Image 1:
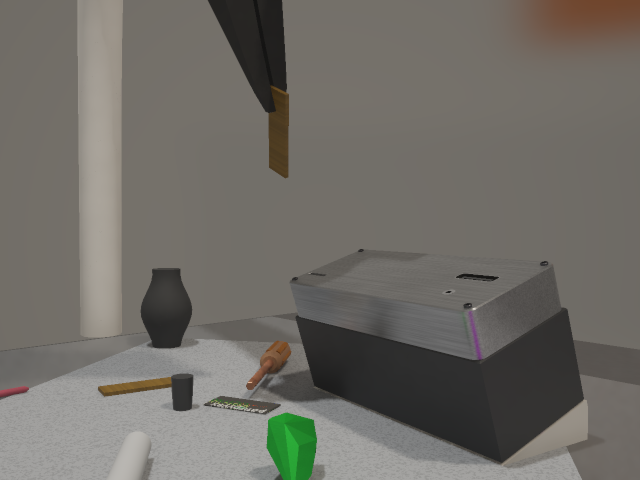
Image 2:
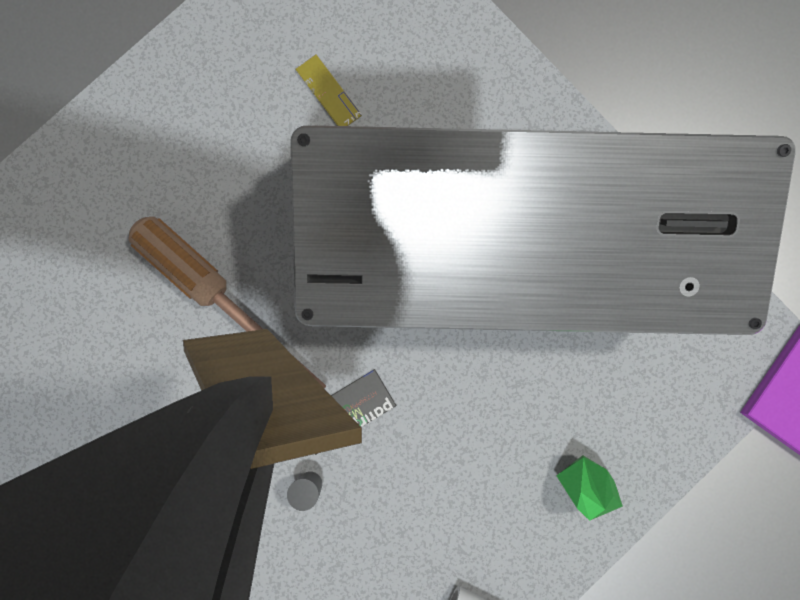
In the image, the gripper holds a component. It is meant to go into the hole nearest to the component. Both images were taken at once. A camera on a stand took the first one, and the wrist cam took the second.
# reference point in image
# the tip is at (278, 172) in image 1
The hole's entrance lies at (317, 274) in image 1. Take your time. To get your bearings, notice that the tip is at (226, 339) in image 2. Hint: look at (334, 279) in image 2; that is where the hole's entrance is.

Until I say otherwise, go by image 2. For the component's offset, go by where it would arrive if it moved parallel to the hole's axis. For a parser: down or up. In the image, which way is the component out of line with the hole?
up
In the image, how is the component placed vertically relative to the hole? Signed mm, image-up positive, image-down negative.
+1 mm
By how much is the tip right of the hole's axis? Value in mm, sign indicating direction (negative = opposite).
-19
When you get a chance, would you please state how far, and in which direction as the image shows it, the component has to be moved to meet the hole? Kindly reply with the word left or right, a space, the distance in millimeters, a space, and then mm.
right 19 mm
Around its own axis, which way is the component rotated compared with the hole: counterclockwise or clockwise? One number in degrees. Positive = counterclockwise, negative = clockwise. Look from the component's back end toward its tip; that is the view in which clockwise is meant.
1
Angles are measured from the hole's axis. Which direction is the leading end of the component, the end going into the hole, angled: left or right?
left
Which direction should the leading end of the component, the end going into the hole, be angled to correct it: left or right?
right
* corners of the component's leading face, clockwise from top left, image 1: (269, 168), (272, 166), (288, 177), (285, 178)
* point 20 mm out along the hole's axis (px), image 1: (311, 250)
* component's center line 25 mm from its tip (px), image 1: (278, 144)
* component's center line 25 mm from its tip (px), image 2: (246, 368)
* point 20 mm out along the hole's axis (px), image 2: (327, 290)
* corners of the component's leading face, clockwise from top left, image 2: (182, 339), (266, 328), (267, 339), (183, 351)
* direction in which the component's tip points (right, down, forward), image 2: [-0.46, -0.22, 0.86]
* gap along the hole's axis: 85 mm
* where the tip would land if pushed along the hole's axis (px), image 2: (288, 276)
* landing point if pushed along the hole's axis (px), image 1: (305, 272)
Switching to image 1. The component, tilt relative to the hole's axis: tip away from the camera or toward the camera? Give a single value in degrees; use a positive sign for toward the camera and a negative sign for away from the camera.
-24
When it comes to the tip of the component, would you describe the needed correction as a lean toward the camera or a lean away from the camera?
Toward
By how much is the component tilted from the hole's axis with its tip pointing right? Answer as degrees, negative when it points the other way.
-13
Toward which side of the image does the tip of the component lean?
Left
